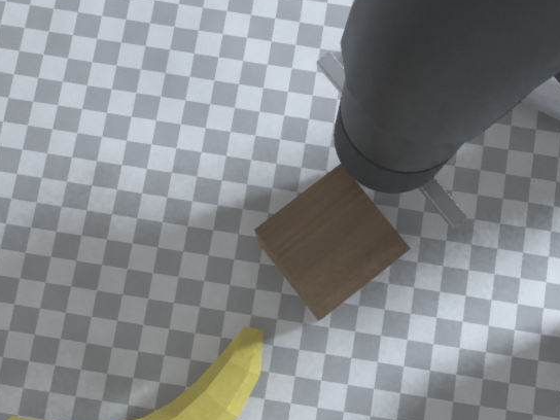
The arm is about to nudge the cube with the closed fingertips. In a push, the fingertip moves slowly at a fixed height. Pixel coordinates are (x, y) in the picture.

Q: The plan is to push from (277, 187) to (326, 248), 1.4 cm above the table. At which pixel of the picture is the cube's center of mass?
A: (329, 246)

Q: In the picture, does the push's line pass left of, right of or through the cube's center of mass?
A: Through it

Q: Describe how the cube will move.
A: It slides along with almost no turn.
